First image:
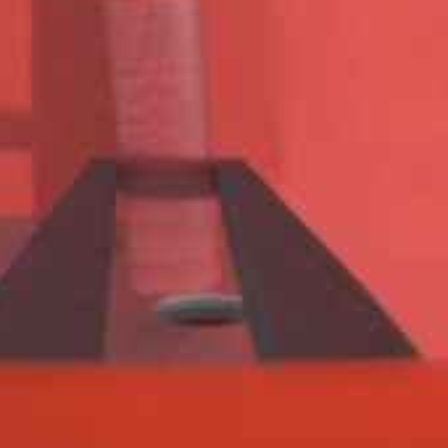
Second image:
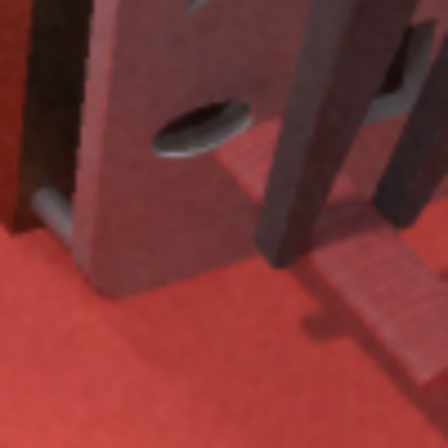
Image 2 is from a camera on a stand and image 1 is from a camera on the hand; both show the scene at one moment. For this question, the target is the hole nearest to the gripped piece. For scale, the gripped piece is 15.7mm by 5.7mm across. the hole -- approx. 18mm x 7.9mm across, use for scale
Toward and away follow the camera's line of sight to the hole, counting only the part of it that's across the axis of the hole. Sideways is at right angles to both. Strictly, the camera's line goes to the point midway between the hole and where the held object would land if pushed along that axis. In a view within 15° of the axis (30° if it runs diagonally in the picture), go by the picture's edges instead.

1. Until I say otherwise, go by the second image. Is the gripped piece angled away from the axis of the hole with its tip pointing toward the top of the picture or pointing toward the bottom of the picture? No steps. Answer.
Up
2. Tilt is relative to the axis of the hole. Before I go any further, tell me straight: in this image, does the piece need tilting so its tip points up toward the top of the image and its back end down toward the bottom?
No
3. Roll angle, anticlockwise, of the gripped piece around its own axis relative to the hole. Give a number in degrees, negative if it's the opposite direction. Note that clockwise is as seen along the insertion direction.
0.3
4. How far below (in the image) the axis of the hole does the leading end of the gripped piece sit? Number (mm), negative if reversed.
-4.2
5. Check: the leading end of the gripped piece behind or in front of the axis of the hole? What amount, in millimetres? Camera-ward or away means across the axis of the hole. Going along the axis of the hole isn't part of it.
Behind, 3.7 mm
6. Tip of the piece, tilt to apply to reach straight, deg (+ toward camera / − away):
-11.5°
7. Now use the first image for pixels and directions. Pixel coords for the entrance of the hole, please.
x=206, y=309
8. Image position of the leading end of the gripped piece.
x=175, y=286
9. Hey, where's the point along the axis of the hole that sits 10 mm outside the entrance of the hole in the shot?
x=208, y=265
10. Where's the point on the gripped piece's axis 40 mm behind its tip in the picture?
x=157, y=62
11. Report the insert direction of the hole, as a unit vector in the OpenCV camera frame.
[0.00, 0.84, 0.55]
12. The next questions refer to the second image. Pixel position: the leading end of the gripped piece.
x=254, y=138
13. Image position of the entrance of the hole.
x=204, y=128
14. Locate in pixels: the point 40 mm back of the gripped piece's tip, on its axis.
x=417, y=317
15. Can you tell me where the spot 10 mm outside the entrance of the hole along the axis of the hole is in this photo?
x=240, y=163
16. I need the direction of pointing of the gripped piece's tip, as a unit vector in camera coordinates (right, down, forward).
[-0.52, -0.69, 0.50]
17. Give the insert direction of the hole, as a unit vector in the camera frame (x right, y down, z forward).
[-0.46, -0.58, 0.67]
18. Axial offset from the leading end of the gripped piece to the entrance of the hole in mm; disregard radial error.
5.4 mm
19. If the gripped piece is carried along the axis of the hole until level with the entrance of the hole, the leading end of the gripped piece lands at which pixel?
x=234, y=119
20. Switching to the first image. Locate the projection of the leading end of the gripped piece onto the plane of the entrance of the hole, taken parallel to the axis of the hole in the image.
x=174, y=310
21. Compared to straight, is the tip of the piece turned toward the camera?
Yes
